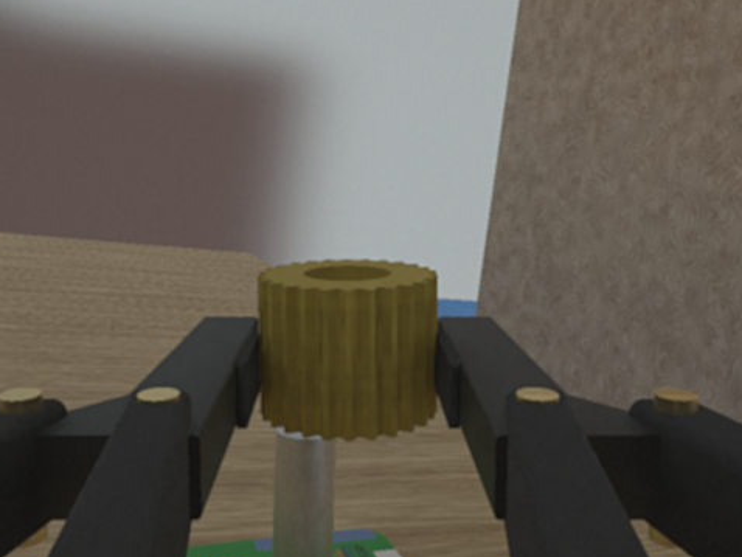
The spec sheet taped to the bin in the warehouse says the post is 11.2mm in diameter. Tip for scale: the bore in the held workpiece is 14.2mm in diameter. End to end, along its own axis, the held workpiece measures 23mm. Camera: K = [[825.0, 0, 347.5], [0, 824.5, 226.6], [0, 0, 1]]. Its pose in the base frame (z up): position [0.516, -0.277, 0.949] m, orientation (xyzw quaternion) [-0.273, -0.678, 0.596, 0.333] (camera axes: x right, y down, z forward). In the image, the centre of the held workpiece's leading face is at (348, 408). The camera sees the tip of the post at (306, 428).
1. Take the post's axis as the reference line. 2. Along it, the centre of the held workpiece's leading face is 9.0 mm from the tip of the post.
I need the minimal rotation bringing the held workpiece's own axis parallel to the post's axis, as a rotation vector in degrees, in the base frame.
[-1, -3, 0]
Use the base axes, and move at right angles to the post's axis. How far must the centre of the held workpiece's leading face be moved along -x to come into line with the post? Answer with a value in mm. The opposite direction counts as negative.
7.0
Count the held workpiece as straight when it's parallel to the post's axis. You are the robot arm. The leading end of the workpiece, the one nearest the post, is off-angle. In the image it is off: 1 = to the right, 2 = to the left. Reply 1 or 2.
1
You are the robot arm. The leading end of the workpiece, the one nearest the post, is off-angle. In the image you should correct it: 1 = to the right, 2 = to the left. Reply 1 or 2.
2
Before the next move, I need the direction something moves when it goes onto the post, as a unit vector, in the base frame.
[-0.08, 0.05, -1.00]
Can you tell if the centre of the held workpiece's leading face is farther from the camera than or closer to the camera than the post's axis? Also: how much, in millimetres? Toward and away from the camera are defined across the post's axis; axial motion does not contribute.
15.3 mm closer
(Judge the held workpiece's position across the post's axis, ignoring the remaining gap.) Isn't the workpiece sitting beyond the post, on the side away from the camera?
No
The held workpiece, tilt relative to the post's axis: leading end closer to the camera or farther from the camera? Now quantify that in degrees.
1° farther
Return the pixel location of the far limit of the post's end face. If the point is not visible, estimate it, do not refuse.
(307, 418)
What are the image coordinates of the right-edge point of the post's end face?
(336, 429)
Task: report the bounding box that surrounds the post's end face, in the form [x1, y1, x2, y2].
[275, 418, 336, 439]
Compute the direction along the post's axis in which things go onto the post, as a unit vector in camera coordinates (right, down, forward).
[-0.04, 0.99, 0.10]
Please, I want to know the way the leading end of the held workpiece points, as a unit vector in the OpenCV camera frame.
[0.01, 0.99, 0.12]
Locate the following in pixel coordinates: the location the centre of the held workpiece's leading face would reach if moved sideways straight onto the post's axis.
(307, 380)
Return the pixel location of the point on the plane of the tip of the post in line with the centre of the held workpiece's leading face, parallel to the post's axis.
(346, 461)
